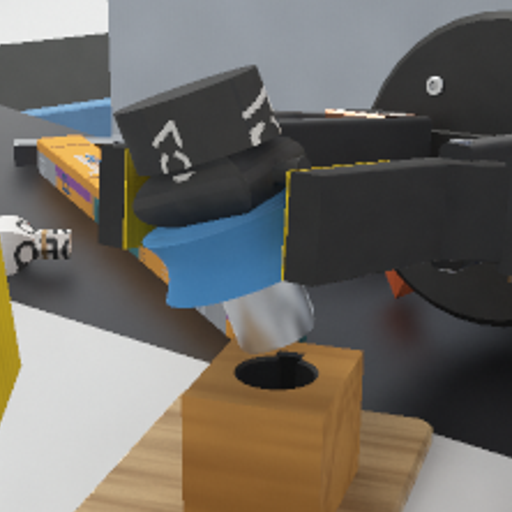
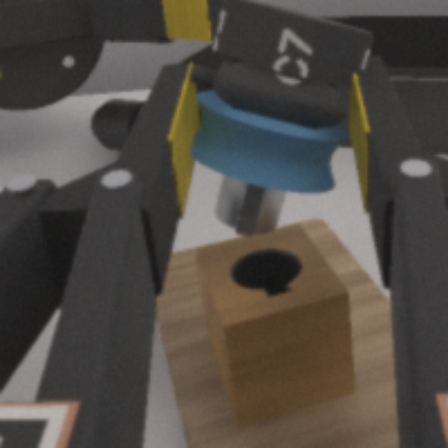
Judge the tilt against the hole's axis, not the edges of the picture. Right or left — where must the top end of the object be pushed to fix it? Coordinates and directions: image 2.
It must be pushed to the left.

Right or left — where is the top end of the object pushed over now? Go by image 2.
It is pushed over to the right.

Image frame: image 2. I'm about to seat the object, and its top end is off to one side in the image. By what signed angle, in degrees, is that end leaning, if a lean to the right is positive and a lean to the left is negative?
21°

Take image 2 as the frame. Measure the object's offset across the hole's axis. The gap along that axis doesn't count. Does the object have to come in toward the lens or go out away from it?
in

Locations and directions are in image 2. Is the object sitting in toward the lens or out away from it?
out

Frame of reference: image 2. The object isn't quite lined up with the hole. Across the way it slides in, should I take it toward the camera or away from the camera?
toward

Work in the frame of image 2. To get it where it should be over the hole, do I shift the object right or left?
right

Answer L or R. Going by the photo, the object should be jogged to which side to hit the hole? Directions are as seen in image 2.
R

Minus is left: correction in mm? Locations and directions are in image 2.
3.3 mm

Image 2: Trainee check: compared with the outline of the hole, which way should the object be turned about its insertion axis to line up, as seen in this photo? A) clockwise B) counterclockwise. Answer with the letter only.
B

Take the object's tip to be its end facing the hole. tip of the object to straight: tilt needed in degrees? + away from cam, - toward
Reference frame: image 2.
+7°
